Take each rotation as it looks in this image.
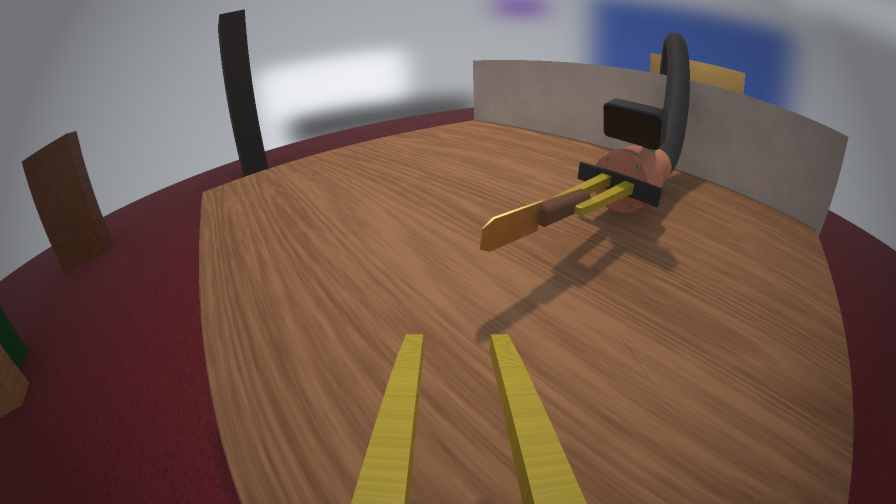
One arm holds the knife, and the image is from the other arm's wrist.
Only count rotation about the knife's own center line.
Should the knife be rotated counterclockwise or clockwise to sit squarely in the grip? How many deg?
counterclockwise, 6°
